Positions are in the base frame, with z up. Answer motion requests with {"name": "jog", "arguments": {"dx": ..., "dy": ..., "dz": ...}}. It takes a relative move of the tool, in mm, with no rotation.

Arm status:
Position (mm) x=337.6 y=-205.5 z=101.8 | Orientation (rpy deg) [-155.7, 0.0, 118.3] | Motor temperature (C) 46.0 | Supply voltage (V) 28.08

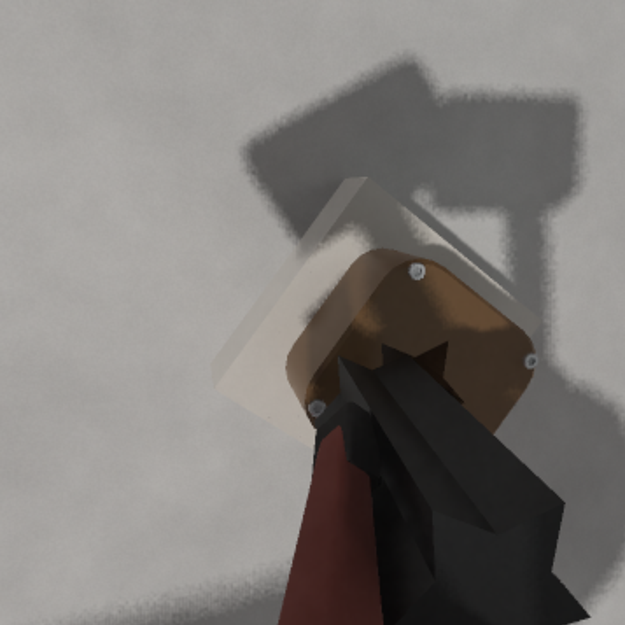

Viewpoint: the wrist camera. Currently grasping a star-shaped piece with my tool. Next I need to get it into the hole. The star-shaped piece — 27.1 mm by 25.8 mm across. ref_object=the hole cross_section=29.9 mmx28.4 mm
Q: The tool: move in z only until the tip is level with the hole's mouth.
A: {"name": "jog", "arguments": {"dx": 0.0, "dy": 0.0, "dz": -10.3}}
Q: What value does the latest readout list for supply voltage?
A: 28.08 V
